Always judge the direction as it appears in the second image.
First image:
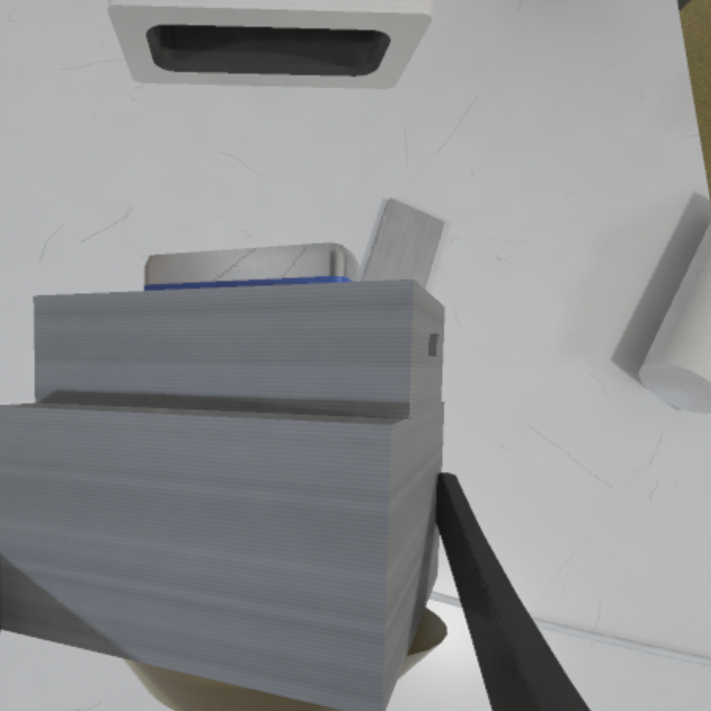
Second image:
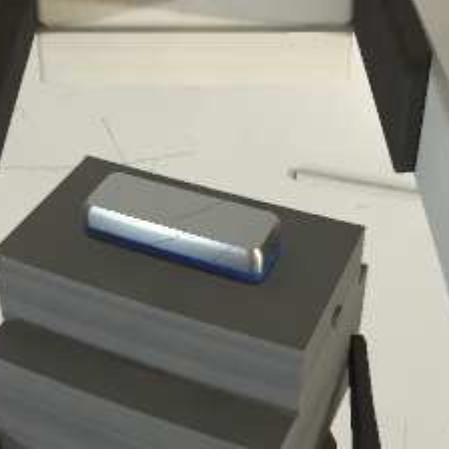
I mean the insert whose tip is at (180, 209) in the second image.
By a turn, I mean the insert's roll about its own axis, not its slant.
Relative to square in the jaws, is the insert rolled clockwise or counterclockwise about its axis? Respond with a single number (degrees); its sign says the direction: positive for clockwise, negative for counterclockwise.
25
